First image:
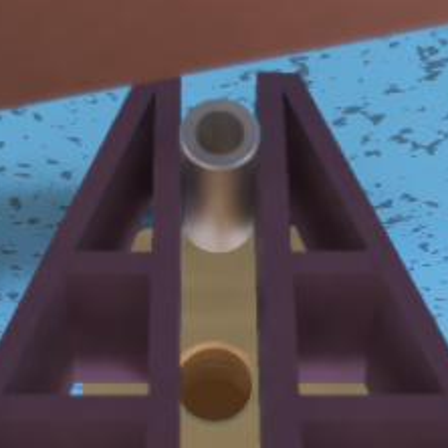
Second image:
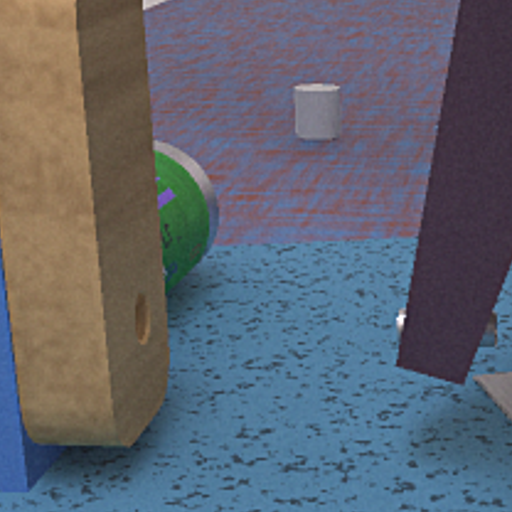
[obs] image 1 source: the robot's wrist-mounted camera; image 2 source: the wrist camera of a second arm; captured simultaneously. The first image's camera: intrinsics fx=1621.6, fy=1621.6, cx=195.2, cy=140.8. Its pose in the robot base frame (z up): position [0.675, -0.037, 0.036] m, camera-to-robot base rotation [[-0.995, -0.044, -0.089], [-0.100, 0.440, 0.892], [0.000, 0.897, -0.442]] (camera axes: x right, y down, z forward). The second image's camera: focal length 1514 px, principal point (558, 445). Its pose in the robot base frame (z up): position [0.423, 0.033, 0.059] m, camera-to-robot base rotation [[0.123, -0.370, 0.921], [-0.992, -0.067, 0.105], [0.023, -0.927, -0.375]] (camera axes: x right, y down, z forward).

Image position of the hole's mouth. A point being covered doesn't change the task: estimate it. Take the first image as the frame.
(214, 382)
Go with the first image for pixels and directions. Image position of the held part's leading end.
(218, 219)
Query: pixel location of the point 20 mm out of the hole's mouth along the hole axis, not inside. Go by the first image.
(215, 319)
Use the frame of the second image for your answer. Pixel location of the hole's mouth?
(143, 317)
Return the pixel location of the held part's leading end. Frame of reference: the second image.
(399, 326)
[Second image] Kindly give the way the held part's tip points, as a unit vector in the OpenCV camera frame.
[-1.00, -0.03, 0.01]
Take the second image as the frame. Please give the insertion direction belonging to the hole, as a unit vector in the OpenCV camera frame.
[-1.00, -0.03, 0.01]
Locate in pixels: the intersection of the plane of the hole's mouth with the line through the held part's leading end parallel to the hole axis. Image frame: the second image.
(143, 319)
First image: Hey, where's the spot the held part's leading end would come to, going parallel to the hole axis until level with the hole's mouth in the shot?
(214, 378)
